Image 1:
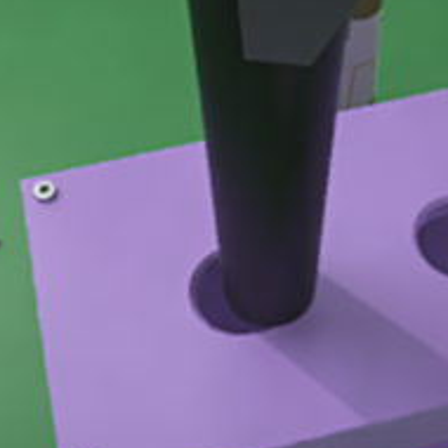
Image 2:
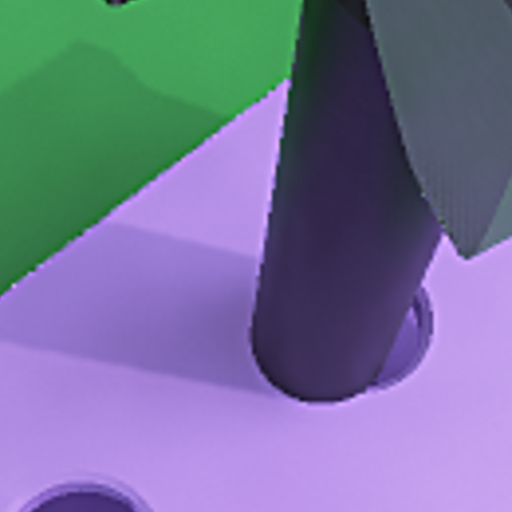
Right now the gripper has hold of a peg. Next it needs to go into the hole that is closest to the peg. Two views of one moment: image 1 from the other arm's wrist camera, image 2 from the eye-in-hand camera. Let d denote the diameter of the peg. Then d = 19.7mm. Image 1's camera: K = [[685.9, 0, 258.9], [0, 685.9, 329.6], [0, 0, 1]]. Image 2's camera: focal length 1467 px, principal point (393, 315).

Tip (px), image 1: (269, 286)
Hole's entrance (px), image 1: (241, 289)
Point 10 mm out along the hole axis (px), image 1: (239, 266)
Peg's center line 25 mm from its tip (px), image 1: (269, 216)
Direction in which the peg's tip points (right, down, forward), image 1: [0.01, 0.44, 0.90]
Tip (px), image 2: (320, 337)
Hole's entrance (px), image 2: (355, 318)
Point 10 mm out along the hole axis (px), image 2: (363, 292)
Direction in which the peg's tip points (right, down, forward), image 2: [-0.14, 0.33, 0.93]
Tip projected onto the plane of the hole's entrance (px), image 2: (319, 338)
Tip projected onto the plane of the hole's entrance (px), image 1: (269, 287)
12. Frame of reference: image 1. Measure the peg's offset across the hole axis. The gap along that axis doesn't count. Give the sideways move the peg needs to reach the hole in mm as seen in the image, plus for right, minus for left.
-6.0 mm
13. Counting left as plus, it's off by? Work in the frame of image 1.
-6.0 mm
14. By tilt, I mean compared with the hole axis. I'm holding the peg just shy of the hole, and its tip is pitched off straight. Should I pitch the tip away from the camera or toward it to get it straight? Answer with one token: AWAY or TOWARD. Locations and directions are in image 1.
AWAY
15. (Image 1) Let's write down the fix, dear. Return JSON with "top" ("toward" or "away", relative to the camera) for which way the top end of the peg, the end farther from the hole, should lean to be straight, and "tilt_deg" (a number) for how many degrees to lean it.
{"top": "toward", "tilt_deg": 2.0}
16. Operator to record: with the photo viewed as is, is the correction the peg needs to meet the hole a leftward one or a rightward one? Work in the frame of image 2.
Rightward
